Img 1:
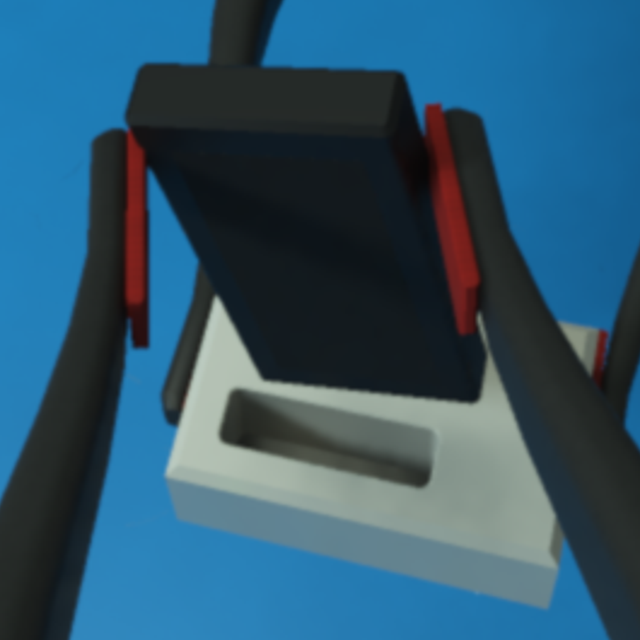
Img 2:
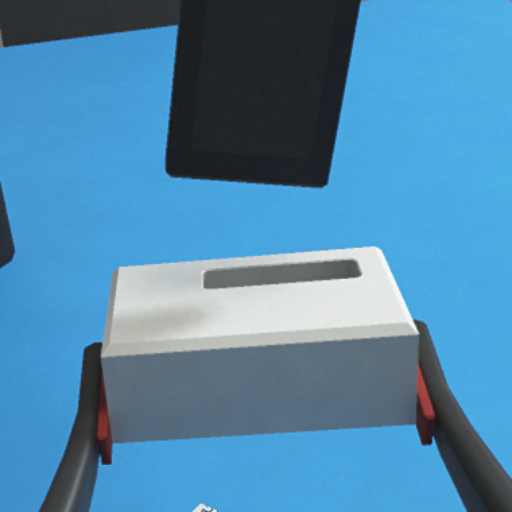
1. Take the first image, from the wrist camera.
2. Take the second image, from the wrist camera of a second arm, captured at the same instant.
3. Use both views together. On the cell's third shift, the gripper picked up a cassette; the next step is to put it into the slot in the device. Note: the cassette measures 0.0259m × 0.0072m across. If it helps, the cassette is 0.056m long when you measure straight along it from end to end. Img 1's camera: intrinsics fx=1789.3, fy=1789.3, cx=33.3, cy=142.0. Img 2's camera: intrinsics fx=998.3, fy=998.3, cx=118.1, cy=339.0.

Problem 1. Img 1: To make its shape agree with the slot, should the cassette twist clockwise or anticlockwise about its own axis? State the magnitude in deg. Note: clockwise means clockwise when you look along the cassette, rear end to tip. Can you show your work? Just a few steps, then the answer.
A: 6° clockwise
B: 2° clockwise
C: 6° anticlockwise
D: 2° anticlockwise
Across its tip, its midline runs from (271, 356) to (478, 378)
Matched to the slot, that would run from (272, 353) to (478, 381)
So it's rolled about 2° anticlockwise
Final answer: B
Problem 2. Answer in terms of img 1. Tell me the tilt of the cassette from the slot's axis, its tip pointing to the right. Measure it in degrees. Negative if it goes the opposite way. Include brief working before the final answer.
Tip at (372, 367)
50 mm back along its center line: (275, 132)
If it were straight, that would be at (369, 148)
The difference has a component of 93.8 px to the left
At about 10.84 px/mm, that's 93.8 / 10.84 = 8.7 mm
Its rear end leans asin(8.7 / 50) = 10° that way, so its tip points to the right
Final answer: 10
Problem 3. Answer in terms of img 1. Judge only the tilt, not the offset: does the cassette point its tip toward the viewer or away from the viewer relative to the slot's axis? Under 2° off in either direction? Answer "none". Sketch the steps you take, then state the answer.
If it were straight, the cassette would be seen about 24° from end-on
It's seen about 28° from end-on
Its rear end leans 28 - 24 = 4° away from the viewer, so its tip points toward the viewer
Final answer: Toward
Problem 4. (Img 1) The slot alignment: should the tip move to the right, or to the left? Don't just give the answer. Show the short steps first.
Tip at (372, 367), slot at (327, 436)
Gap along the axis ≈ 18.7 mm
Pushed straight in, it lands at (373, 428)
Its miss has a component of 45.7 px to the right
Scale that way ≈ 8.12 px/mm
Offset = 45.7 / 8.12 = 5.6 mm
Final answer: Left
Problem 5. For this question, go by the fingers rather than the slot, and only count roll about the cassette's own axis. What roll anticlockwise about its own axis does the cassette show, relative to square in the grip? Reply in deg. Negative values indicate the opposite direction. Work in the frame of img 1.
-16
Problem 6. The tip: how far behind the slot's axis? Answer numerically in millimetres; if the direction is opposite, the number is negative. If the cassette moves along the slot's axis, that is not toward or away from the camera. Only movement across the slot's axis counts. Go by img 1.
1.0
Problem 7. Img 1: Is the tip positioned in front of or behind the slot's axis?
Behind
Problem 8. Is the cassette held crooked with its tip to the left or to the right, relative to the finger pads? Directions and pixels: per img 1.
Right
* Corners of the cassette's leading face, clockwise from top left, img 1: (276, 335), (482, 356), (474, 401), (266, 378)
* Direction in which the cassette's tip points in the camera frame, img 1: [0.33, 0.54, 0.77]
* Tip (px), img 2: (244, 176)
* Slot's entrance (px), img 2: (280, 273)
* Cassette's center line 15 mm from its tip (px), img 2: (257, 84)
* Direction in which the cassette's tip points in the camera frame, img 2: [-0.07, 0.87, 0.49]
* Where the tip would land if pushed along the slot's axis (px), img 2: (250, 281)
